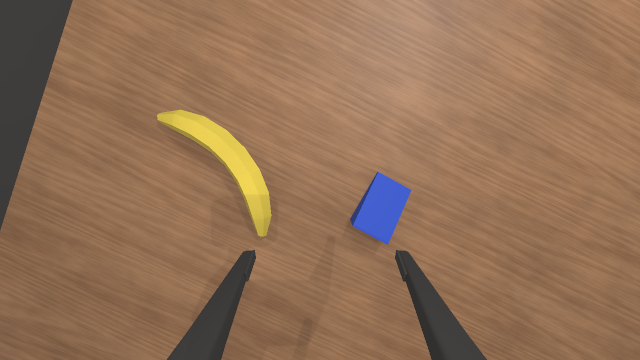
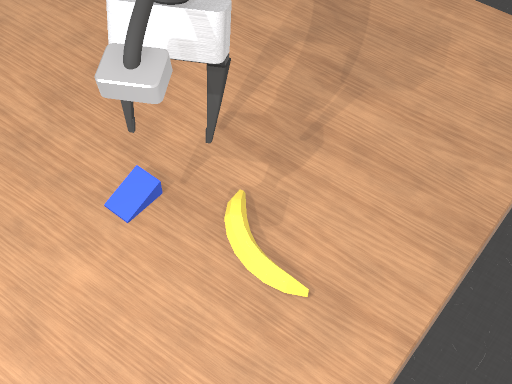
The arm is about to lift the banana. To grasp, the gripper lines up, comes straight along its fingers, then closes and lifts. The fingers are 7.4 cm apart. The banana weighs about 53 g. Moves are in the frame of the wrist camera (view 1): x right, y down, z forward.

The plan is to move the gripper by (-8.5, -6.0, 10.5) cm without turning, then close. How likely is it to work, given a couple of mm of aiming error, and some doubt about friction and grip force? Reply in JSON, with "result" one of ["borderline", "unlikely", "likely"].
{"result": "borderline"}

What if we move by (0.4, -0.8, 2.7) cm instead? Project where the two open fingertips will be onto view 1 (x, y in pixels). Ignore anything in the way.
(272, 229) and (388, 228)

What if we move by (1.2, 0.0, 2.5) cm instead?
(285, 241) and (402, 241)
